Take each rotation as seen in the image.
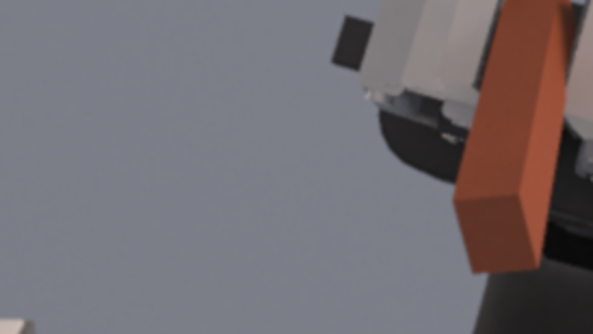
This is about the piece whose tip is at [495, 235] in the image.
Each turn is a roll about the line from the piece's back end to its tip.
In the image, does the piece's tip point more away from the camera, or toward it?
toward

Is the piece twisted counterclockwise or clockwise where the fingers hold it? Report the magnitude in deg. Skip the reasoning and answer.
counterclockwise, 20 degrees

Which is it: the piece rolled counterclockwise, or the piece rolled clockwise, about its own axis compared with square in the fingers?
counterclockwise
